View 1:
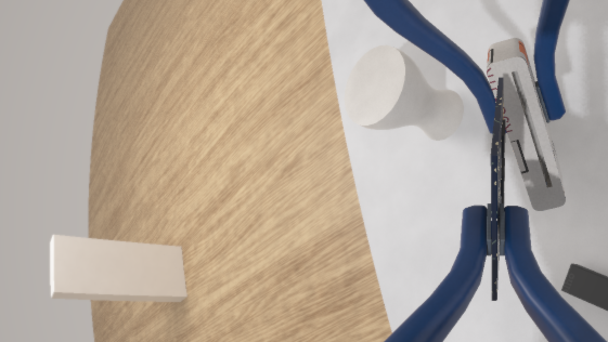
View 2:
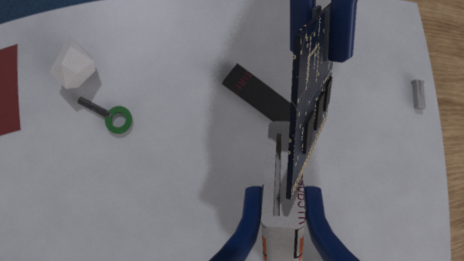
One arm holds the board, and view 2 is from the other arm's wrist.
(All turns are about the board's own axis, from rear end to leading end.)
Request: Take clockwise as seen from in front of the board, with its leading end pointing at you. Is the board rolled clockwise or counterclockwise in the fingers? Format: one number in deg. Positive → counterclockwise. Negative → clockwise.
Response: -1
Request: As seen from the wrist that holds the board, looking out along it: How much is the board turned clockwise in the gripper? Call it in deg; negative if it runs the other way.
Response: -1
